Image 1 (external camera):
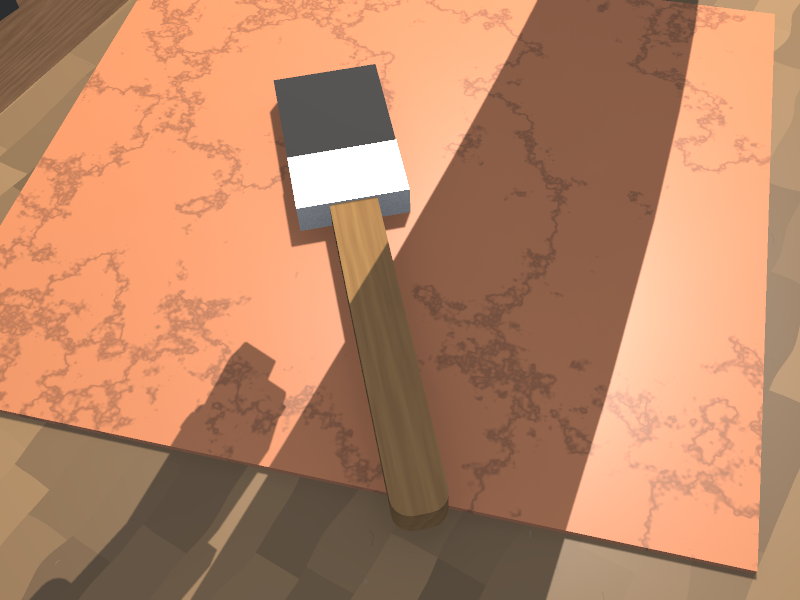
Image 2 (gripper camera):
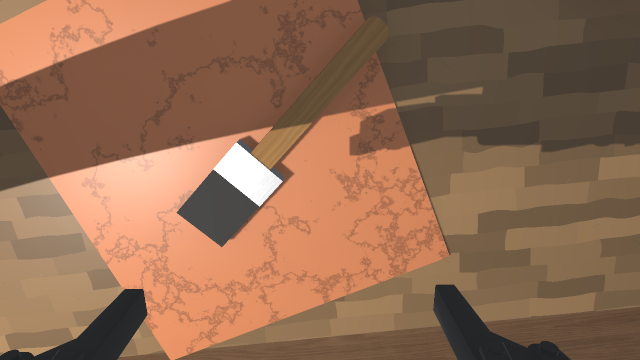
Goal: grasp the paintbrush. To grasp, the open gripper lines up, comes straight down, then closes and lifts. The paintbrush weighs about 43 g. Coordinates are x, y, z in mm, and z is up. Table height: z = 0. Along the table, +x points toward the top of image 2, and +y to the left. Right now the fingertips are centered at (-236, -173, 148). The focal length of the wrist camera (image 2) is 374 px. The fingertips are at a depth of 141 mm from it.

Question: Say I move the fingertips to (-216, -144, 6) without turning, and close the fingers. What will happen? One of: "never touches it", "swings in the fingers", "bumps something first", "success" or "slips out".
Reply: success
